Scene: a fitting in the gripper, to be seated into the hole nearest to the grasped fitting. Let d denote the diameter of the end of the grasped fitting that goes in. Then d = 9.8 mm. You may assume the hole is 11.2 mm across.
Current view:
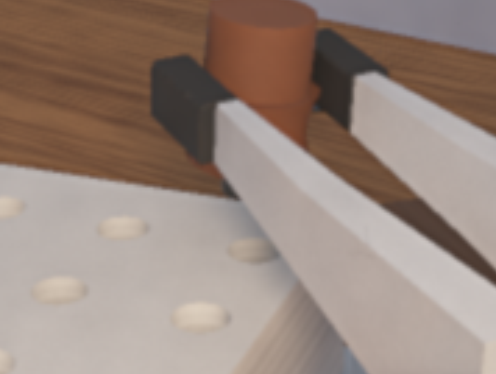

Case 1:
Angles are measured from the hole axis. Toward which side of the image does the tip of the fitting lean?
Left
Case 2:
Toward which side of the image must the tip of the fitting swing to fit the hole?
Right
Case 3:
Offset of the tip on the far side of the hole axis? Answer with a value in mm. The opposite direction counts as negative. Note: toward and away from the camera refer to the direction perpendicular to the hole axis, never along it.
8.8
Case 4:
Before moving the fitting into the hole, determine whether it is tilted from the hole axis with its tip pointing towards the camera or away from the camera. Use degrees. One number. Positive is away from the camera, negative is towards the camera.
2
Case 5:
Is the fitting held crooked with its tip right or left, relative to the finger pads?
Left
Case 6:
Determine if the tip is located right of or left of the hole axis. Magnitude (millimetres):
Left, 1.8 mm
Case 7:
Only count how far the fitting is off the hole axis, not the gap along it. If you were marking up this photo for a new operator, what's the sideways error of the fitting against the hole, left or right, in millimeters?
Left, 1.8 mm
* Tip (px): (244, 191)
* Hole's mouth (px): (255, 250)
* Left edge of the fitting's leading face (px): (221, 189)
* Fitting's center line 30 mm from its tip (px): (258, 54)
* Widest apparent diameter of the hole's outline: 56 px
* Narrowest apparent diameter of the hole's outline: 25 px
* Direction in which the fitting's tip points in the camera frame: [-0.06, 0.96, 0.28]
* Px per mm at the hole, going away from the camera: 2.3
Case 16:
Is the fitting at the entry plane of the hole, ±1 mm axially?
No
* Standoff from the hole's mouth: 8.8 mm
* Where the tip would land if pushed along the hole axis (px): (245, 231)
